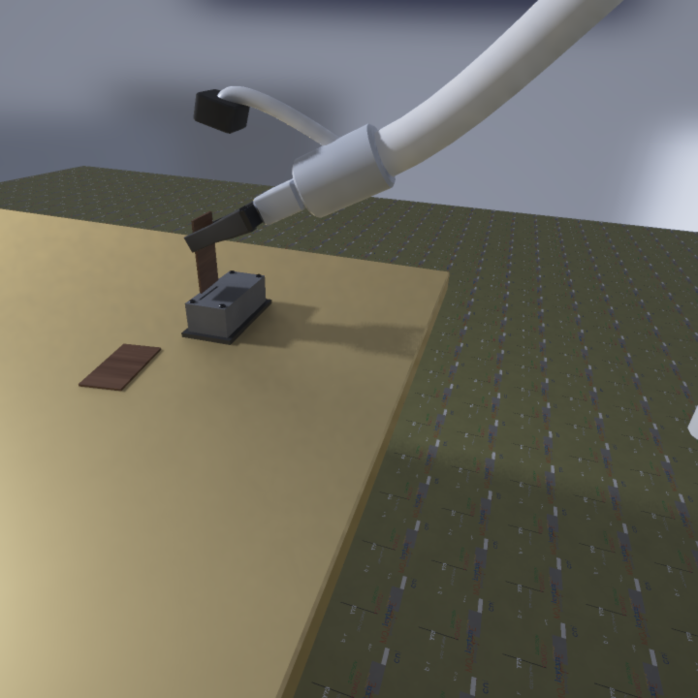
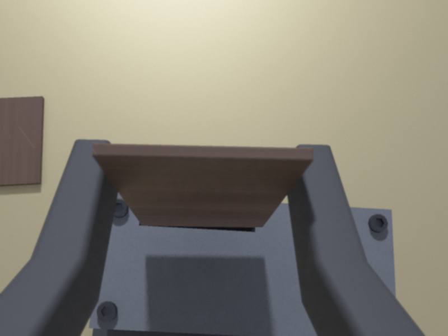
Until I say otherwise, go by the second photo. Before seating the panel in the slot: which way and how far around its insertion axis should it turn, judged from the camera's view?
clockwise 2°

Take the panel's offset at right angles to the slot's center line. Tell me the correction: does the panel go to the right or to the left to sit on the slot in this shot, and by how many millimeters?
To the left, 1.8 millimeters

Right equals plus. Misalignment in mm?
1.8 mm
